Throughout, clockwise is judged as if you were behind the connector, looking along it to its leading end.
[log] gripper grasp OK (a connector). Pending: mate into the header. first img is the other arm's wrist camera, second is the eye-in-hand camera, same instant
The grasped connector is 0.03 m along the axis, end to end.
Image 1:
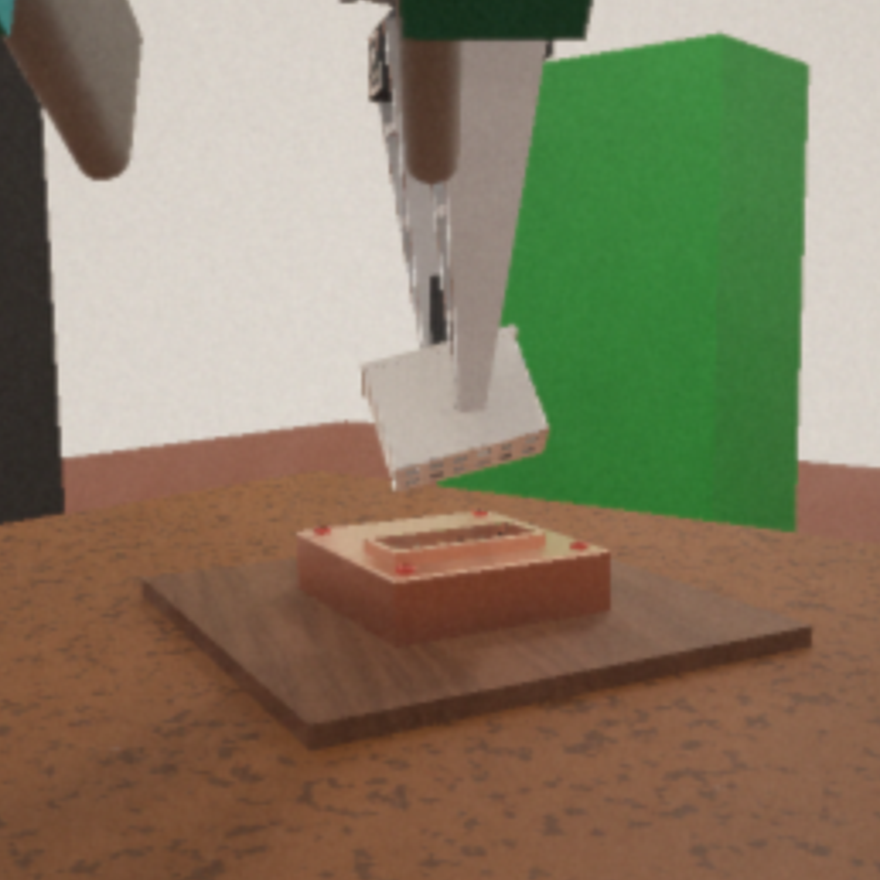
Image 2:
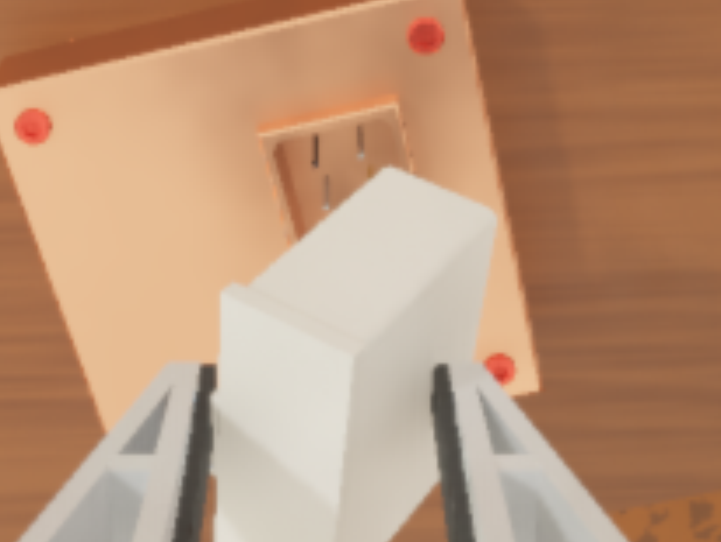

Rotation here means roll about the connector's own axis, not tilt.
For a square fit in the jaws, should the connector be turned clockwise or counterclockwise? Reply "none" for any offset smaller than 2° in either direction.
Counterclockwise
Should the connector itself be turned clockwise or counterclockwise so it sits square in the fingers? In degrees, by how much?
Counterclockwise, 4°
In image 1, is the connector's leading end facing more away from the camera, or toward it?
Toward
